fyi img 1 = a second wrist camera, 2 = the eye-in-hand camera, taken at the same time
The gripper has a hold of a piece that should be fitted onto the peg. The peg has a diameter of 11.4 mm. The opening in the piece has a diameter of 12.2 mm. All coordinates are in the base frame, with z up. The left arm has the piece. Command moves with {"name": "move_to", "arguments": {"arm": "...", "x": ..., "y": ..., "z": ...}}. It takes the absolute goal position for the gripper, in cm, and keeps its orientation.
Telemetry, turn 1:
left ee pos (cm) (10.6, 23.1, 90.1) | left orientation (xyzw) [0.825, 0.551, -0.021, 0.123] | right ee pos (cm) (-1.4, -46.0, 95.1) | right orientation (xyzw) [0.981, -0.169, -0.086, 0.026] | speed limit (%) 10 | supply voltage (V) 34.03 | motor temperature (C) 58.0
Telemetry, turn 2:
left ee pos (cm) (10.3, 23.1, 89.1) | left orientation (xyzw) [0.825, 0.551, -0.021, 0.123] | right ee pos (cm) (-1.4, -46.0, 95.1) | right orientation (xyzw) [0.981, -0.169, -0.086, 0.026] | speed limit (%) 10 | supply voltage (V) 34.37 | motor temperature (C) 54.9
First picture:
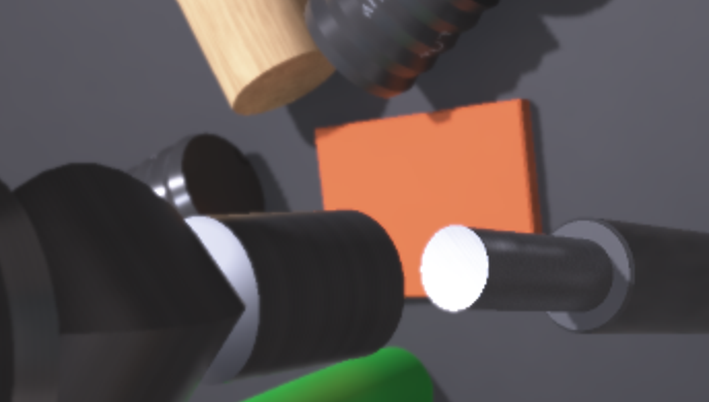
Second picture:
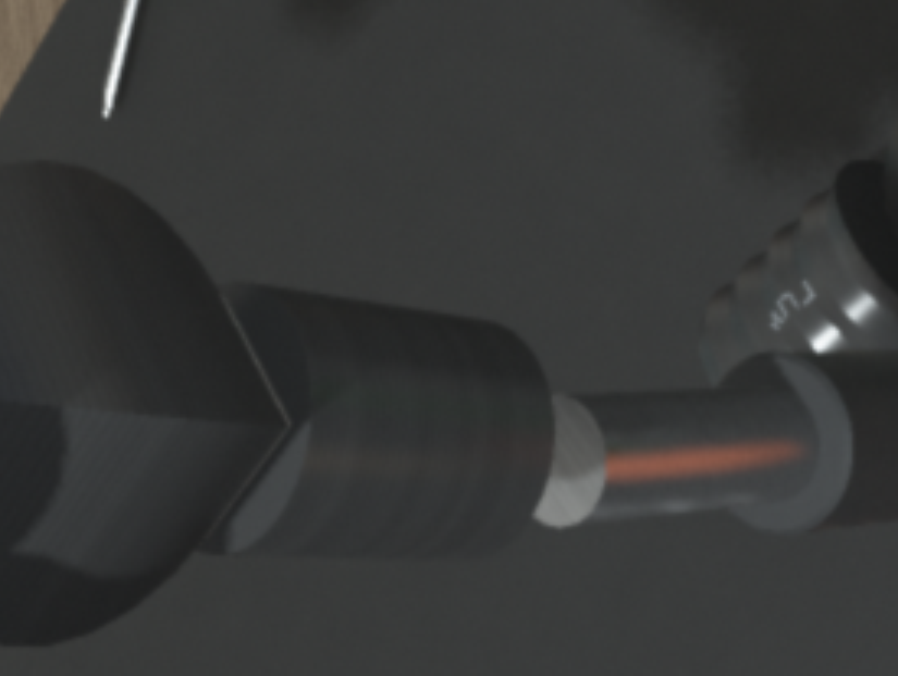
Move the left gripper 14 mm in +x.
{"name": "move_to", "arguments": {"arm": "left", "x": 11.7, "y": 23.1, "z": 89.1}}
